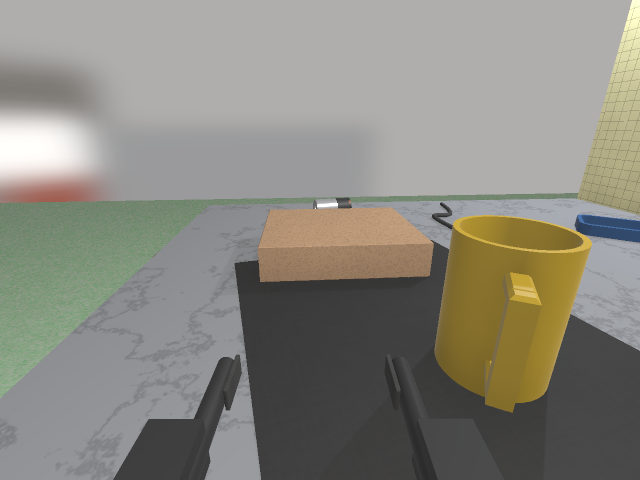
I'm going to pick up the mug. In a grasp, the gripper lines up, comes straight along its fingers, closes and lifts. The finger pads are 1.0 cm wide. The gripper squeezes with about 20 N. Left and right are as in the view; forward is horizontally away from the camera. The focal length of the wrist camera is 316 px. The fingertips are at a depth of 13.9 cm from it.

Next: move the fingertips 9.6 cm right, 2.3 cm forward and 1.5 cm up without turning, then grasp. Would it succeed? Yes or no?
Yes

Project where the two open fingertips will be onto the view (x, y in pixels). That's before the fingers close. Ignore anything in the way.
(444, 305) and (572, 304)

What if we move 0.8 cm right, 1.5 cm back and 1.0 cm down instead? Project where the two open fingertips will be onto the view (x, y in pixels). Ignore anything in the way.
(254, 409) and (410, 409)

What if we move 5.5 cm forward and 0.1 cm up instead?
(262, 297) and (367, 297)

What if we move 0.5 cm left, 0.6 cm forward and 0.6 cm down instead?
(235, 364) and (371, 364)
